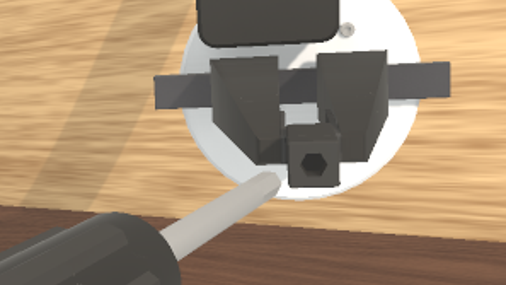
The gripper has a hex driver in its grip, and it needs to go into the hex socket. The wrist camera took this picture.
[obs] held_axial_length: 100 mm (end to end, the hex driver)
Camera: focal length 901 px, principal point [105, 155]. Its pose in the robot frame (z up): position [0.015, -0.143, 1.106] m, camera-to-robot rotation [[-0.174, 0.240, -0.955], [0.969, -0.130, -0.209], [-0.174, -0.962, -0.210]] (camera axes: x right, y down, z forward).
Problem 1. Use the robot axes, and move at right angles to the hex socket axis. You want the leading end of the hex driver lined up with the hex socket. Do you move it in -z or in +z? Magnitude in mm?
0 mm
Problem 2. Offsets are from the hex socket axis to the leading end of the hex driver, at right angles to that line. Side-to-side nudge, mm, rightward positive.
8 mm
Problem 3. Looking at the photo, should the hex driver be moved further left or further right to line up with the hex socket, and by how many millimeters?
Further right, 8 mm
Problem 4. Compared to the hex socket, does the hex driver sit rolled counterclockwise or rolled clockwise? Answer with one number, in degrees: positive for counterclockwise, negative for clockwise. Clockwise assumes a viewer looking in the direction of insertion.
0.9
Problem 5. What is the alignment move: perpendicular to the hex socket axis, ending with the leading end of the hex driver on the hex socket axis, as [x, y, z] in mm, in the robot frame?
[0.0, 8.2, -0.2]
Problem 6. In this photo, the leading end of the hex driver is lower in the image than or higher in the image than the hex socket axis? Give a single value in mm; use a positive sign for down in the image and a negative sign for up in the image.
1
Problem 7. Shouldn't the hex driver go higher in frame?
Yes
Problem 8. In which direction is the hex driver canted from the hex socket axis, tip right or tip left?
Right
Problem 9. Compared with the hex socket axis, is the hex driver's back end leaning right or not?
No
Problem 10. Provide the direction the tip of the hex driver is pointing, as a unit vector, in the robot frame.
[-0.94, 0.32, -0.09]
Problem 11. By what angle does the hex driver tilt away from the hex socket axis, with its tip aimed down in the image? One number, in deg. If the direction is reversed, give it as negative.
-1.5
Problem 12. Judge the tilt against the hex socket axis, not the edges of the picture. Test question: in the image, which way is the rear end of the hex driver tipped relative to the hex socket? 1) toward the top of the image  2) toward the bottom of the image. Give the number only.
2
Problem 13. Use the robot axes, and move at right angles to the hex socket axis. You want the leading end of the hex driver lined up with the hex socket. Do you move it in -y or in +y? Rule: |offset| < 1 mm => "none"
+y
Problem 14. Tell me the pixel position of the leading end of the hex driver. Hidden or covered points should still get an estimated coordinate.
[269, 182]
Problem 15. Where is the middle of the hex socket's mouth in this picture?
[313, 165]
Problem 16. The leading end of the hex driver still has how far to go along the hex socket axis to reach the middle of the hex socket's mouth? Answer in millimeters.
Unclear when looking along the axis: probably 0 to 16 mm. A side view would settle it.
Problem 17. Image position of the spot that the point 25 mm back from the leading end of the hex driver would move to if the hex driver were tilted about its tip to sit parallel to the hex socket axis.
[268, 217]
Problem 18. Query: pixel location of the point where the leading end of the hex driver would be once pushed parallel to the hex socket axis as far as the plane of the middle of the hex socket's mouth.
[270, 169]
